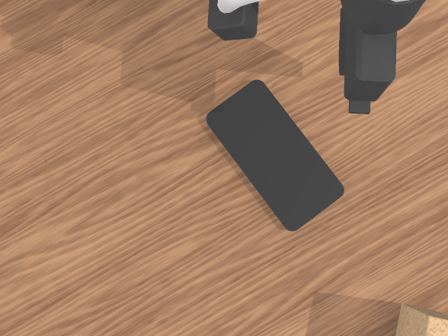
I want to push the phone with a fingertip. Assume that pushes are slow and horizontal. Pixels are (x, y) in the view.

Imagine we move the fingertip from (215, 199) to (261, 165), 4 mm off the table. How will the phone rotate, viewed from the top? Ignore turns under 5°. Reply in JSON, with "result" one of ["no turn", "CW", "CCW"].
{"result": "no turn"}
